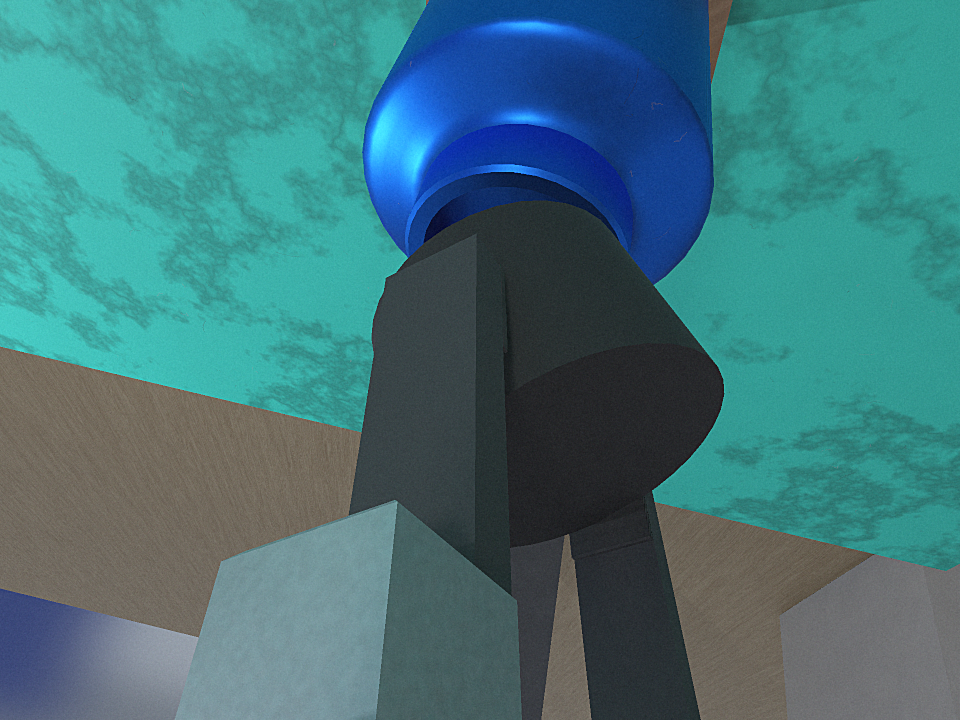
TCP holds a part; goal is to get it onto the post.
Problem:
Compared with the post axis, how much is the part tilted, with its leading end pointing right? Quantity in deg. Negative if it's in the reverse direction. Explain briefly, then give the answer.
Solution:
Leading end at [501, 314]
20 mm back along its center line: [551, 405]
If it were straight, that would be at [477, 414]
The difference has a component of 69.6 px right
At about 6.95 px/mm, that's 69.6 / 6.95 = 10.0 mm
Its back end leans asin(10.0 / 20) = 30° that way, so its leading end points left
Answer: -30
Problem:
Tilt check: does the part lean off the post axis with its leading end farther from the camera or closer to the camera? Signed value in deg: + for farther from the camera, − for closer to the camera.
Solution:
8
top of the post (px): [513, 264]
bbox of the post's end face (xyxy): [408, 171, 624, 336]
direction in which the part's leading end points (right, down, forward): [-0.34, -0.70, 0.63]
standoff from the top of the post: 11.9 mm
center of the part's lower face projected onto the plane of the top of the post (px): [513, 264]
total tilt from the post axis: 31°
